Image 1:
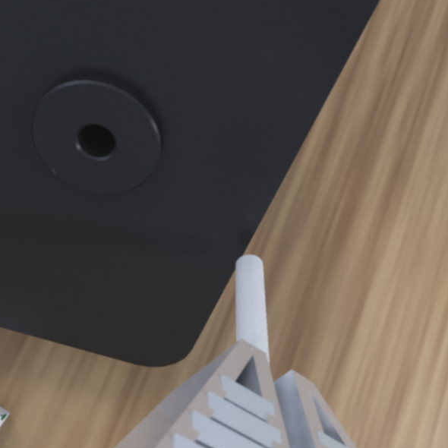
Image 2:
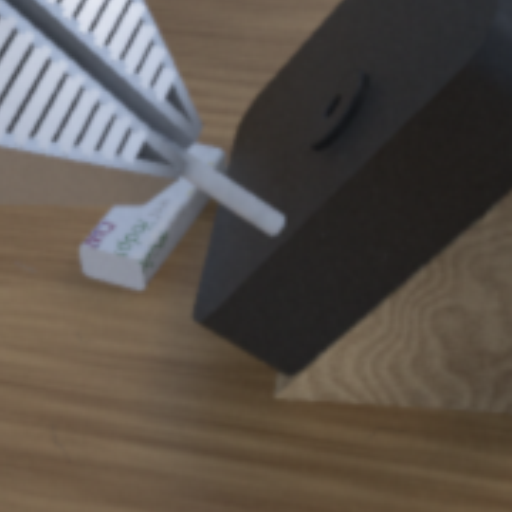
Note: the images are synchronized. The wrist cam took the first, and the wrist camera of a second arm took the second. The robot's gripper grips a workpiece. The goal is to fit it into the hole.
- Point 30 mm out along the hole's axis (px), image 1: (32, 271)
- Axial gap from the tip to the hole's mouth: 1 mm
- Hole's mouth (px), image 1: (95, 142)
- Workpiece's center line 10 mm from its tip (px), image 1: (250, 302)
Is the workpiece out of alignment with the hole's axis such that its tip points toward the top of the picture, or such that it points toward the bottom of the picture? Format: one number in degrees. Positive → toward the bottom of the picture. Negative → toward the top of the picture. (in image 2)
1.1
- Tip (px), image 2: (278, 226)
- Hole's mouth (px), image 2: (332, 106)
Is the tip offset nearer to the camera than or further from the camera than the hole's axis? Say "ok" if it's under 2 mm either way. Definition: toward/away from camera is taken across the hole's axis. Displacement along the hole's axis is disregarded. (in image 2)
Nearer
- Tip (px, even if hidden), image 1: (249, 263)
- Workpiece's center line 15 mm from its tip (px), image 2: (221, 188)
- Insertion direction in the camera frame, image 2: [0.81, 0.52, 0.26]
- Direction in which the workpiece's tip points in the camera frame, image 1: [-0.01, -0.58, 0.81]
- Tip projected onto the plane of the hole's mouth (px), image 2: (283, 229)
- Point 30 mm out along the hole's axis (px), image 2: (221, 31)
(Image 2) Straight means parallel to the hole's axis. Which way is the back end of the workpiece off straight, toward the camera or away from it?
Toward the camera, by 3.2°.
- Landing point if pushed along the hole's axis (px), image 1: (249, 259)
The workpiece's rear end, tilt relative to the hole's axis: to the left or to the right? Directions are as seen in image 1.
Right
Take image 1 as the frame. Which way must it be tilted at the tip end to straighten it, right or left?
right
